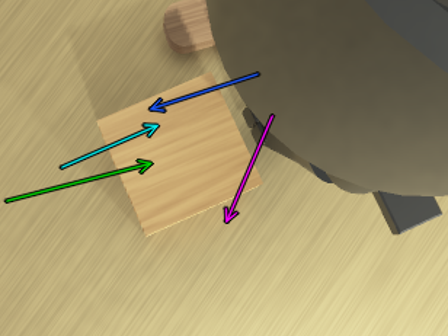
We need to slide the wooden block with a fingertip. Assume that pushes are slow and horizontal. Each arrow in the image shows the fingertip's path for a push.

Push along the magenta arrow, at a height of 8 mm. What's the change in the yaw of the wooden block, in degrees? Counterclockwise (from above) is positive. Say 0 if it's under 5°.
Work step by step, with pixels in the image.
The push goes from (272, 115) to (226, 221).
In the image, it goes mostly down.
The center of mass is at (176, 159). Projected to the push's height, it's at (174, 163).
The push's line passes right of the center of mass.
Pushing down, right of the center of mass, turns it clockwise.
Answer: -33
